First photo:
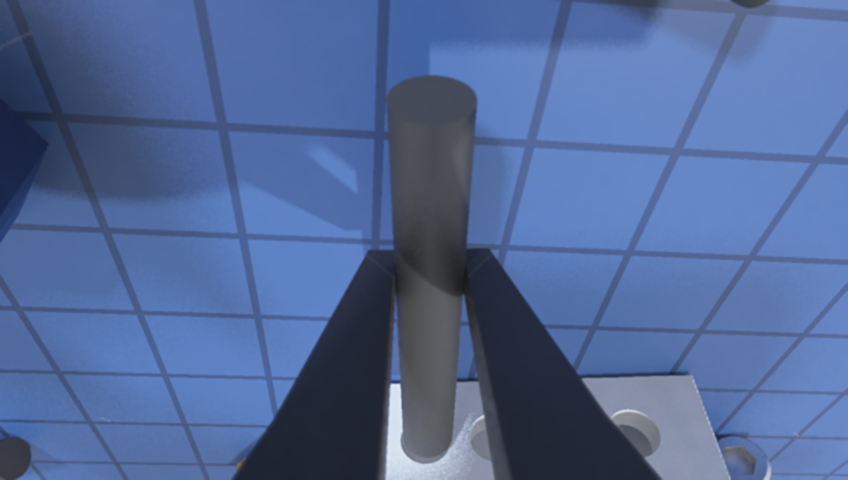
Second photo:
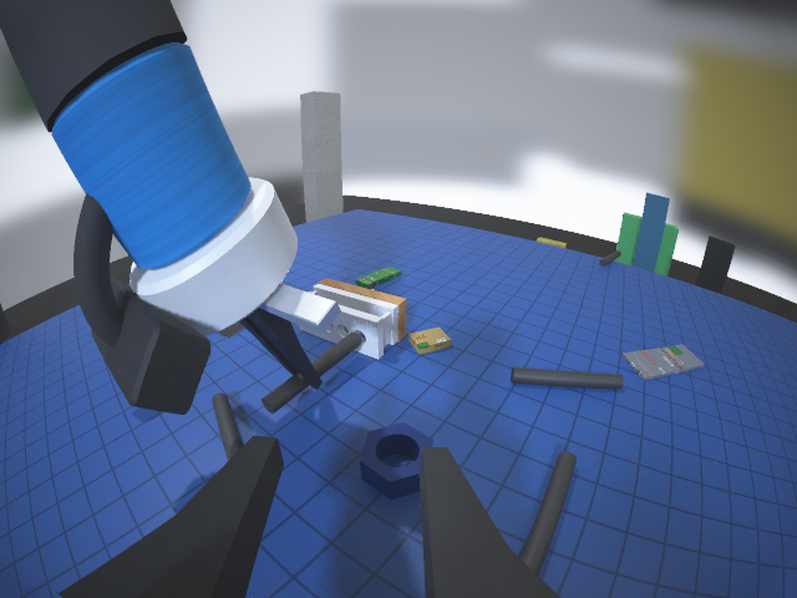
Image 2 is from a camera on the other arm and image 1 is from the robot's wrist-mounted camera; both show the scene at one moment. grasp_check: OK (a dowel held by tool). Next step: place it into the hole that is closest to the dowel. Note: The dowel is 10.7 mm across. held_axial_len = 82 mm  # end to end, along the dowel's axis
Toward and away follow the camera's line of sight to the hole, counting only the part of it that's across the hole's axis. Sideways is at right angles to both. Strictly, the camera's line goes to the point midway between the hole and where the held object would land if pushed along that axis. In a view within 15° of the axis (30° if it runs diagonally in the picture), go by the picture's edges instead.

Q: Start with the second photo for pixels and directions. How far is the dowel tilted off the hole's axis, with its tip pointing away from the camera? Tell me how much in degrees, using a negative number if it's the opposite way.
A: -1.3

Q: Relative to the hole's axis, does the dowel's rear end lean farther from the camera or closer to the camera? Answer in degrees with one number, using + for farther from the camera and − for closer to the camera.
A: 1.3

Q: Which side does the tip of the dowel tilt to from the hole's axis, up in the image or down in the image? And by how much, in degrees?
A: Down, 0.9°

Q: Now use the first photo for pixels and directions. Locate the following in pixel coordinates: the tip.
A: [427, 433]

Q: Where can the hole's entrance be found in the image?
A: [425, 439]

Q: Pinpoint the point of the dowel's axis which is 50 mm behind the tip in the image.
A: [429, 279]

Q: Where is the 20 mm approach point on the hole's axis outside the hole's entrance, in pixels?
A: [423, 391]

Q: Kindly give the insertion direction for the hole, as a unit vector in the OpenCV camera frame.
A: [0.02, 0.70, 0.72]

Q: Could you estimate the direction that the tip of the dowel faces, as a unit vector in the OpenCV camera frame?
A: [0.00, 0.70, 0.71]

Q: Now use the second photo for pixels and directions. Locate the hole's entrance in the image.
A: [359, 337]

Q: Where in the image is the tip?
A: [355, 338]

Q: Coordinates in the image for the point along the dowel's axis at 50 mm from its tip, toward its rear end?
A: [306, 376]

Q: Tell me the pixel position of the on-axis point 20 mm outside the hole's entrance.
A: [342, 351]

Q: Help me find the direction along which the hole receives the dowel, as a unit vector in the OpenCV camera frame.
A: [0.50, -0.39, 0.78]

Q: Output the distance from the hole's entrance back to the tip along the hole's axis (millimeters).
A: 3.6 mm

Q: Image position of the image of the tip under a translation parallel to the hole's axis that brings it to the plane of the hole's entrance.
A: [358, 336]

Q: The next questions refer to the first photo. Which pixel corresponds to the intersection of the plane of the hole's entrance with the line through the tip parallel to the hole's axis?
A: [428, 441]

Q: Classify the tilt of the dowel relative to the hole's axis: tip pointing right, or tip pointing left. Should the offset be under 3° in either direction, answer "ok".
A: ok

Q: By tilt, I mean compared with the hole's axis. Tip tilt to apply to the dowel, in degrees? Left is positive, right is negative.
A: -1.5°

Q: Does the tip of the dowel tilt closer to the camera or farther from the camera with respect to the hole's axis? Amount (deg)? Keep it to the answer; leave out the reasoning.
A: Closer, 0.3°
